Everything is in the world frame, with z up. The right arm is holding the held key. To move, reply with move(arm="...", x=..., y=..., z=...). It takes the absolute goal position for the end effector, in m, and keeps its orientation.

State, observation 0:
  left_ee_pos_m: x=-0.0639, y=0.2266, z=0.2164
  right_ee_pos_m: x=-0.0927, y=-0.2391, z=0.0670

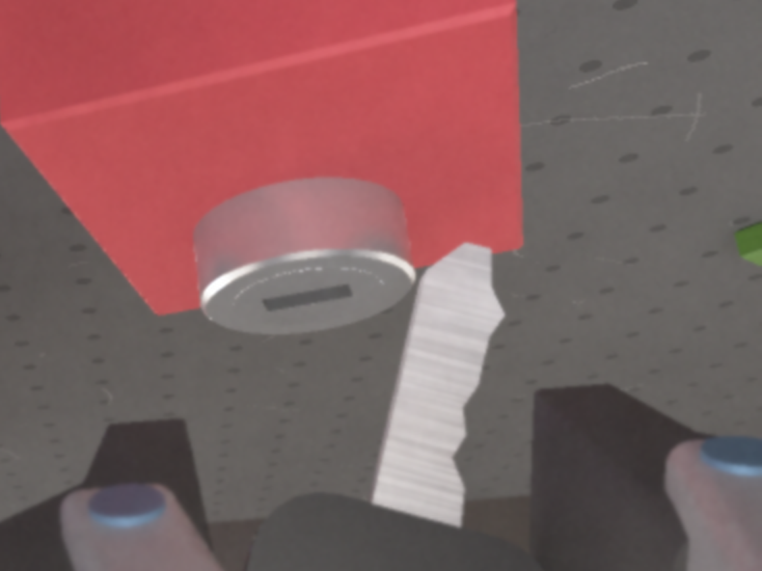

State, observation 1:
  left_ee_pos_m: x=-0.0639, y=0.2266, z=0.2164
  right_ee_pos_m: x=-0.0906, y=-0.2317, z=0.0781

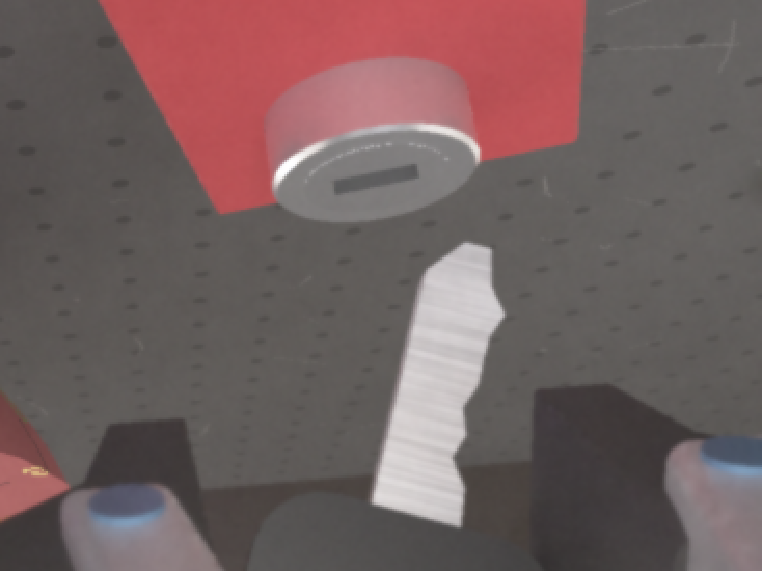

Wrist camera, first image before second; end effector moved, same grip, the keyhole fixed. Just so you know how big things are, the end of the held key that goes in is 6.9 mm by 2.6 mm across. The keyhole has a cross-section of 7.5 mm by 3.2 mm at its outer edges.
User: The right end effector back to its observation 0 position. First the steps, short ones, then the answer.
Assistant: Now at x=-0.0906, y=-0.2317, z=0.0781
Move by x=-0.0021, y=-0.0074, z=-0.0111
x: -0.0906 - 0.0021 = -0.0927
y: -0.2317 - 0.0074 = -0.2391
z: 0.0781 - 0.0111 = 0.0670
=> move(arm="right", x=-0.0927, y=-0.2391, z=0.0670)
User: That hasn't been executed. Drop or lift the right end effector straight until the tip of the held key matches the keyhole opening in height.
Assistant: move(arm="right", x=-0.0906, y=-0.2317, z=0.0664)
